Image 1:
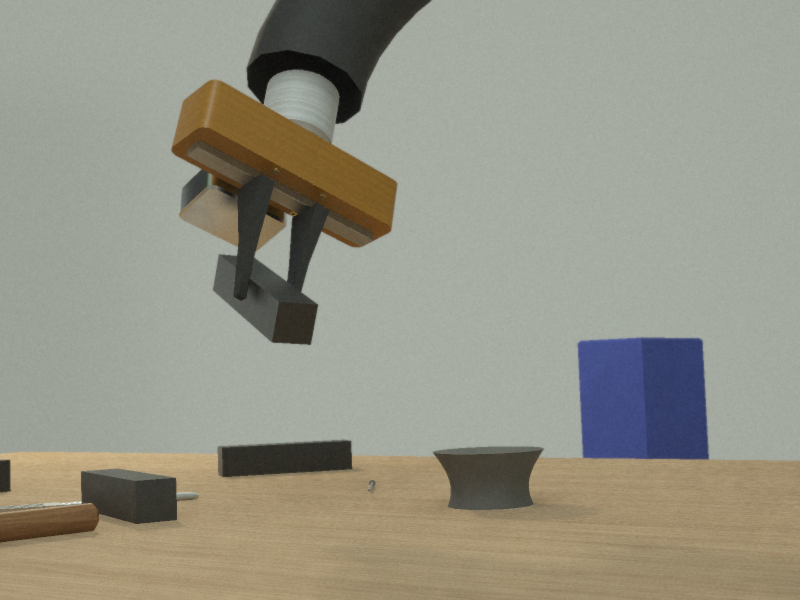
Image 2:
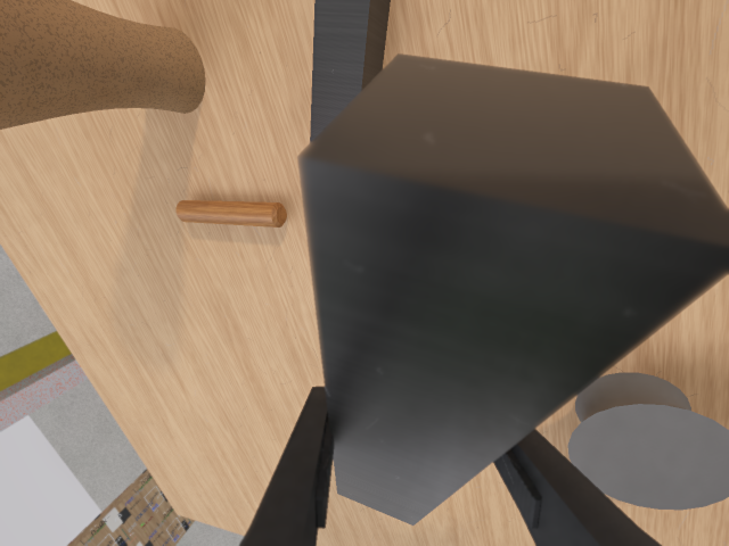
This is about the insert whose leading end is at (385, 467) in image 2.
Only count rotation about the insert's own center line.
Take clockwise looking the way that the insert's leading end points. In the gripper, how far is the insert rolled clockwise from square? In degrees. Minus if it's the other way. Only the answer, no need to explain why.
19
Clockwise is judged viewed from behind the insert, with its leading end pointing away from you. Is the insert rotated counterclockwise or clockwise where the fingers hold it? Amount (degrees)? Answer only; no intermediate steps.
clockwise, 19°
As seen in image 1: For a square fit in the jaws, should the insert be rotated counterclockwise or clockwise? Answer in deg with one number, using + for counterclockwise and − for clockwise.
-19
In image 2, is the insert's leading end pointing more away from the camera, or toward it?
away
